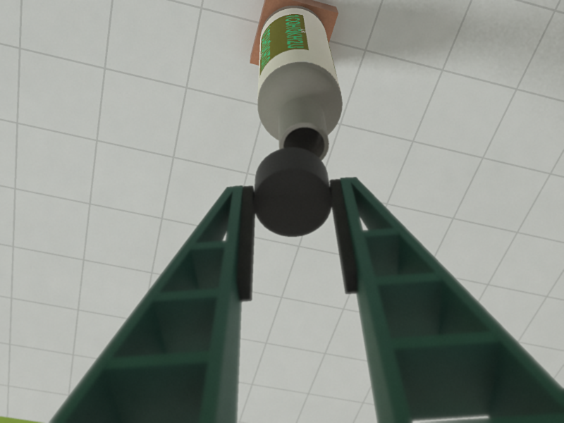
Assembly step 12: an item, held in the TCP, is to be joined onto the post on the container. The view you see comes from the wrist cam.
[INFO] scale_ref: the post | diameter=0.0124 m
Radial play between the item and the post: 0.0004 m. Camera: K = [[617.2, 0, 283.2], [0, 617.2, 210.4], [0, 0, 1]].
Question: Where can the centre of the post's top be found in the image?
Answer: (304, 145)
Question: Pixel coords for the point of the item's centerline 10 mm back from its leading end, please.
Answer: (292, 201)
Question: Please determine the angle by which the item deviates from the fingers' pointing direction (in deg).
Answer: 3°
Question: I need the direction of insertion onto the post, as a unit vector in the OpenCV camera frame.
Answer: [-0.02, -0.54, 0.84]
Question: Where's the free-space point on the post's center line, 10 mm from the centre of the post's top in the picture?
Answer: (306, 165)
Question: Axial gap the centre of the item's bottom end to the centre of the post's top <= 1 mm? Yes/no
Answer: No
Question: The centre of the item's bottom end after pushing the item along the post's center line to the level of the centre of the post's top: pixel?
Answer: (290, 157)
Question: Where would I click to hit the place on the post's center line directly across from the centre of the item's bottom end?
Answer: (306, 168)
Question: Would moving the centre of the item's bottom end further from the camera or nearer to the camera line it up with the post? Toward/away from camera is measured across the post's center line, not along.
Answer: Nearer
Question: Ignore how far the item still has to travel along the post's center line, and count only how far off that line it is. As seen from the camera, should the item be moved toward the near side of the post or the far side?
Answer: near
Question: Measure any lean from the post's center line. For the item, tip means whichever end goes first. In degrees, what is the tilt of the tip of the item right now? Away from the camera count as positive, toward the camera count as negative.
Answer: +3°
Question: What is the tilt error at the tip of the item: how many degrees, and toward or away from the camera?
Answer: 3° away from the camera
